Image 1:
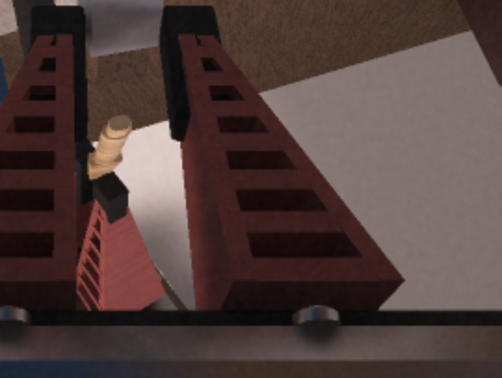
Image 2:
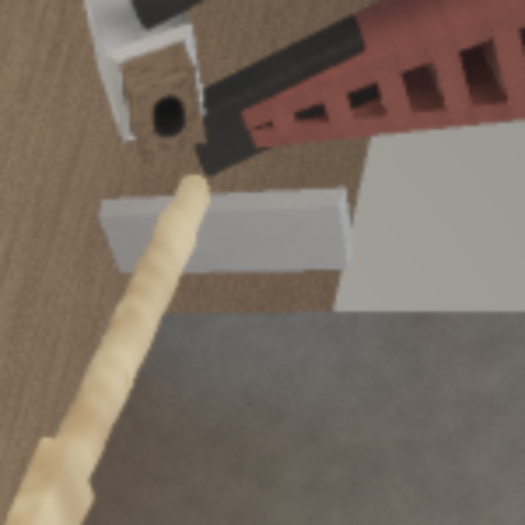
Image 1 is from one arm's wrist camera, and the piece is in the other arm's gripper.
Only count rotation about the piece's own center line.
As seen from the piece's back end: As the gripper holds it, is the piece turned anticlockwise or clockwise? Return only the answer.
Anticlockwise
